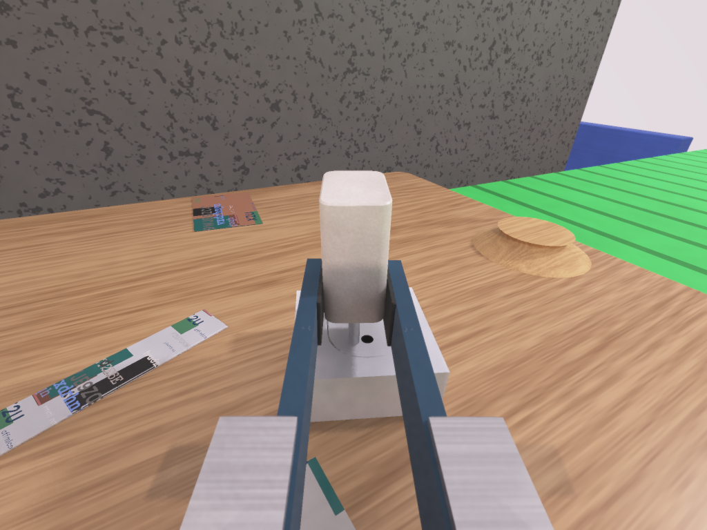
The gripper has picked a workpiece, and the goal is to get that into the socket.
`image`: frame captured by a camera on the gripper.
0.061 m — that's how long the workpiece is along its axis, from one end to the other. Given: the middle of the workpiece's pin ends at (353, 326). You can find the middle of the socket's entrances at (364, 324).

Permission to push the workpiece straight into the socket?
Not yet. Tilt the workpiece's rear end 2° away from the camera, pivoting on its lower end. Turn it 5° counterclockwise, as seen from its rear end. Move the workpiece 4.6 mm right and 2.4 mm away from the camera. Then push it straight in.
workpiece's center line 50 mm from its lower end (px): (354, 217)
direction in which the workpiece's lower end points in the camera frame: [-0.01, 0.85, 0.53]
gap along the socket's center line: 0.6 mm
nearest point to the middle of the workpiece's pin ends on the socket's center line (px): (364, 323)
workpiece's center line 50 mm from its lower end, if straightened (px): (358, 215)
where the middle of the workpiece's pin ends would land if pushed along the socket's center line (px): (353, 327)
